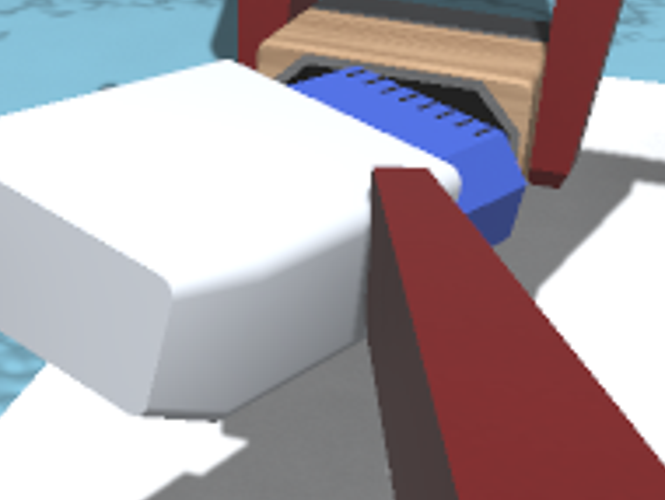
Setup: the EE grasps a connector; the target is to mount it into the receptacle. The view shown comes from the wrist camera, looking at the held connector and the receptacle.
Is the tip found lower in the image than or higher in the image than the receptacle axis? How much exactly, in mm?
0.2 mm lower
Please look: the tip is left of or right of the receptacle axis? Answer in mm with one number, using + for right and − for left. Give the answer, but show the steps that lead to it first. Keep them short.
Tip at (417, 141), receptacle at (385, 125)
Gap along the axis ≈ 4.1 mm
Pushed straight in, it lands at (424, 130)
Its miss has a component of 39.4 px right
Scale that way ≈ 9.99 px/mm
Offset = 39.4 / 9.99 = 3.9 mm
=> 3.9
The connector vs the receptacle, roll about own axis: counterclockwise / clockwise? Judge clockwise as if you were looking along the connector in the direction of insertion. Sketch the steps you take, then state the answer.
Across its tip, its midline runs from (404, 184) to (429, 97)
Matched to the receptacle, that would run from (411, 187) to (422, 95)
So it's rolled about 10° clockwise
=> Clockwise
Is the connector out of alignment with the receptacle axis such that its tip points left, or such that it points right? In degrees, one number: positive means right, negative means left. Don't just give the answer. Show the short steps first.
Tip at (417, 141)
50 mm back along its center line: (70, 276)
If it were straight, that would be at (280, 338)
The difference has a component of 224.4 px left
At about 13.88 px/mm, that's 224.4 / 13.88 = 16.2 mm
Its tail end leans asin(16.2 / 50) = 19° that way, so its tip points right
=> 19
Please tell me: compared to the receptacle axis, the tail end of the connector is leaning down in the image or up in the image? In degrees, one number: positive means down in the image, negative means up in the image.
-2
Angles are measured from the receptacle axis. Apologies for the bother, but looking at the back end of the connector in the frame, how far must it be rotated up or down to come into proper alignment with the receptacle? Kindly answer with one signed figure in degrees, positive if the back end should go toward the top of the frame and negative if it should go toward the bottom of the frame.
-2°
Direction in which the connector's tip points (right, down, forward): [0.59, -0.15, 0.80]
